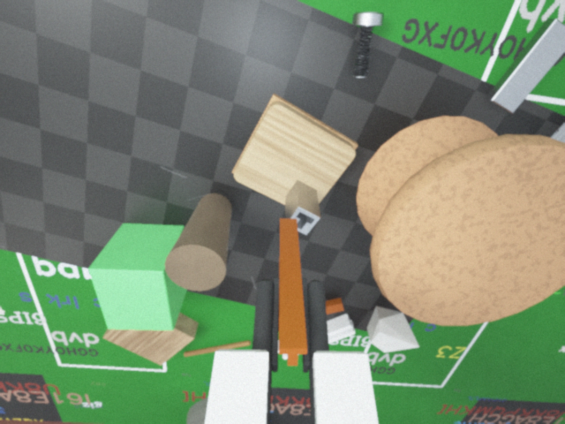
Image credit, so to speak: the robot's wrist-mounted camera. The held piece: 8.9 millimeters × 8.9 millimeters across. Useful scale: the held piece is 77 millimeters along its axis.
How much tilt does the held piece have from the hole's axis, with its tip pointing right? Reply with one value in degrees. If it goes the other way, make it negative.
-1
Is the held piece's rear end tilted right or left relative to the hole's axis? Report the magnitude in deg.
Right, 1 deg
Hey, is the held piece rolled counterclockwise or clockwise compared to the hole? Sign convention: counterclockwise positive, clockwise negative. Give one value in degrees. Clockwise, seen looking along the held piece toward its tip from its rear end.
+30
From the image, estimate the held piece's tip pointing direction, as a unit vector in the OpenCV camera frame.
[0.00, -0.51, 0.86]
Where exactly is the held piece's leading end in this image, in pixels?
(288, 225)
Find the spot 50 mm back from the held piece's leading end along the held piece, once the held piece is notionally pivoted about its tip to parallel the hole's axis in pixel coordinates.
(287, 300)
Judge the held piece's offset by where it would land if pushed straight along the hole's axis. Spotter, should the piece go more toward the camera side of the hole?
No
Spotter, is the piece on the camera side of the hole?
Yes
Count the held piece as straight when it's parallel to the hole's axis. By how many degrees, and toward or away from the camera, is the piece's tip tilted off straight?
4 degrees, away from the camera.
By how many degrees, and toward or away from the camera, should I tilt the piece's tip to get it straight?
4 degrees, toward the camera.
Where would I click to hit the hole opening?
(302, 221)
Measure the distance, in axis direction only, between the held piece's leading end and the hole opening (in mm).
10 mm
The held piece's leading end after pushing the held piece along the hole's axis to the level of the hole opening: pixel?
(288, 214)
